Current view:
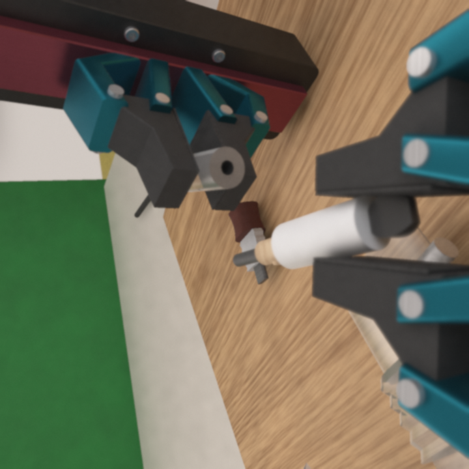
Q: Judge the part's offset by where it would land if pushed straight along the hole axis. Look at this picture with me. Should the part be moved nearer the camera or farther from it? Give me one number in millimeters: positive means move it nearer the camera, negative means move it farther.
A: +3 mm
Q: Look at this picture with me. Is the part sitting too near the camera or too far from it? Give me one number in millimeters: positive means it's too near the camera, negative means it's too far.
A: -3 mm
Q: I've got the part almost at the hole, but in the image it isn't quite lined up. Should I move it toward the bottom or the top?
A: top
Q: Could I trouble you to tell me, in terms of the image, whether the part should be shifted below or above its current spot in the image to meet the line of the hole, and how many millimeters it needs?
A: Above, 27 mm
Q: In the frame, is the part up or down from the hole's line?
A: It's down from the line in the frame.
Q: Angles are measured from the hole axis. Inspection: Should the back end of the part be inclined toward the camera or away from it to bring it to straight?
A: The back end should be inclined 3° toward the camera.
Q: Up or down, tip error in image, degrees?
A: Down 14°
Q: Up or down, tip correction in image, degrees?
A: Up 14°
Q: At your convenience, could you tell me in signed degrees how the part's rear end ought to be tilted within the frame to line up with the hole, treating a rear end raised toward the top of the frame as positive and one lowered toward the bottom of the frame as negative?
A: -14°
